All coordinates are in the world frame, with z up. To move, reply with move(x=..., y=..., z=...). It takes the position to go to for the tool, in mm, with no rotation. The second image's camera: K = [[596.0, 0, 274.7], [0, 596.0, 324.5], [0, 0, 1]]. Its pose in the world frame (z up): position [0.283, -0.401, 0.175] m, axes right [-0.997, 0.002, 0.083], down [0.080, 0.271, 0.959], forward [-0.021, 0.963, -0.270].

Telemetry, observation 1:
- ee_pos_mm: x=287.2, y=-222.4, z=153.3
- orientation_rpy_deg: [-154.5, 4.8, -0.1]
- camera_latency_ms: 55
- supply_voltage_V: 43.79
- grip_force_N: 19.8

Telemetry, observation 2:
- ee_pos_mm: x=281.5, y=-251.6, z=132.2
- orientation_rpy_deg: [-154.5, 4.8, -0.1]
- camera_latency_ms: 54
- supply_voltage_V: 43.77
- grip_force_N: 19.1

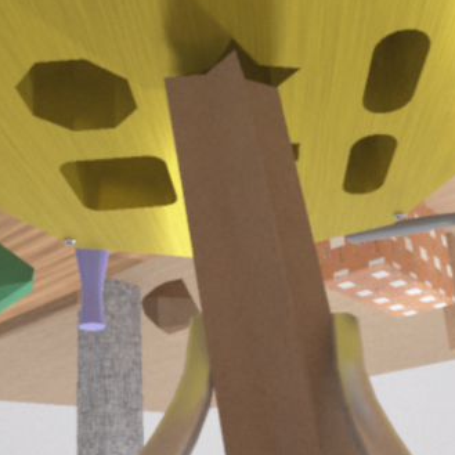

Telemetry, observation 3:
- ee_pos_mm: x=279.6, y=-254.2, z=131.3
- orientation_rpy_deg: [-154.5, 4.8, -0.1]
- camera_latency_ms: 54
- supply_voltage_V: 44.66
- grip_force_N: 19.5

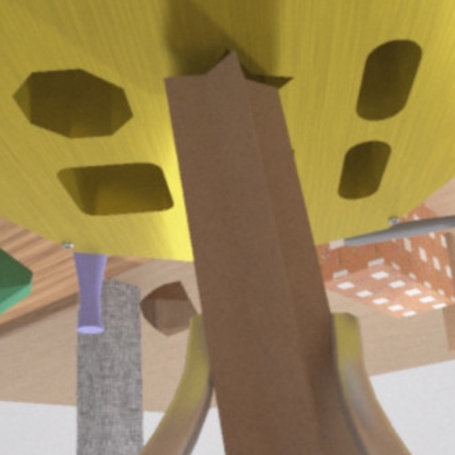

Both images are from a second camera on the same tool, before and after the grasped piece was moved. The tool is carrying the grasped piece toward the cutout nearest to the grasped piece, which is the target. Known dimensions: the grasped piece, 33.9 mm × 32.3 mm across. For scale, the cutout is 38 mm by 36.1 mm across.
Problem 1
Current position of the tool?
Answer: x=279.6, y=-254.2, z=131.3

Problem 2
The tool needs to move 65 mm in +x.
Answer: move(x=344.6, y=-254.2, z=131.3)
